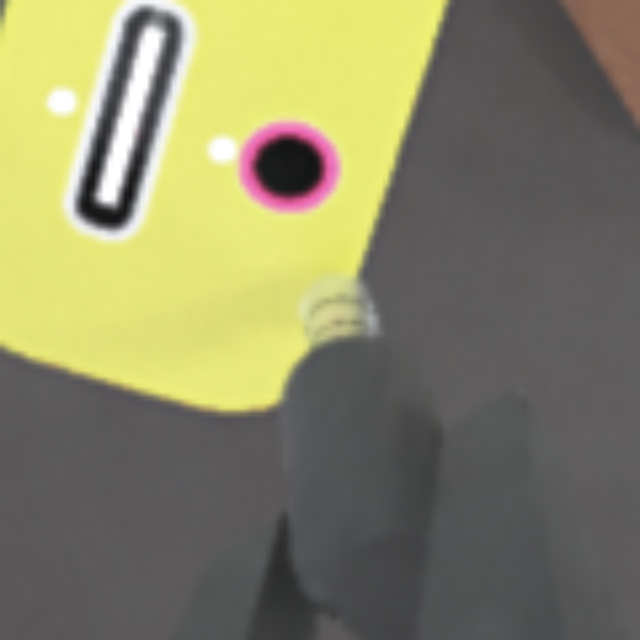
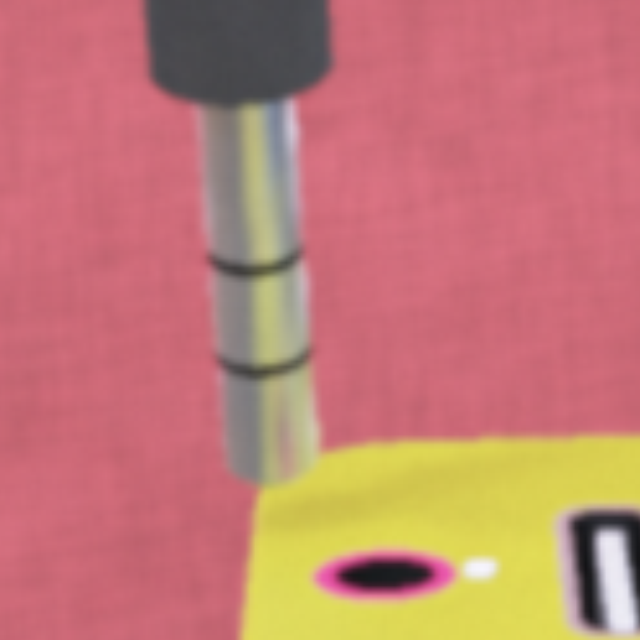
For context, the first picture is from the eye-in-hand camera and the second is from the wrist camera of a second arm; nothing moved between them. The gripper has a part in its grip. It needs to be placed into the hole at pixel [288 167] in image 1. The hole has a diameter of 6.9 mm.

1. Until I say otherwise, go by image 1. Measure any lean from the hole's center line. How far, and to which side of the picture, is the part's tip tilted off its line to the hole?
4° to the left
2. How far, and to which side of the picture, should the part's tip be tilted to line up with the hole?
4° to the right
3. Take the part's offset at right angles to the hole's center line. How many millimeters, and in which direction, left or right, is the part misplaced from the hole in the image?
5 mm, right
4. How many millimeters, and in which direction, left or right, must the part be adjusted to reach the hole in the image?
5 mm, left
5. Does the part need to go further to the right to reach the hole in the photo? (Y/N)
N
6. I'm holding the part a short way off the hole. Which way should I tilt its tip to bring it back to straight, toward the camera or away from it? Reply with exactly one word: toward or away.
toward
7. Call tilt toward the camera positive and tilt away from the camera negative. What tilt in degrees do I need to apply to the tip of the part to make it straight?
+12°
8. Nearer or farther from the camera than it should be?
farther
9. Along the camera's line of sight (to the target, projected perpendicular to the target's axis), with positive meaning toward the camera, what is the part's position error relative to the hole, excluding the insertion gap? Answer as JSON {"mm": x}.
{"mm": -12}
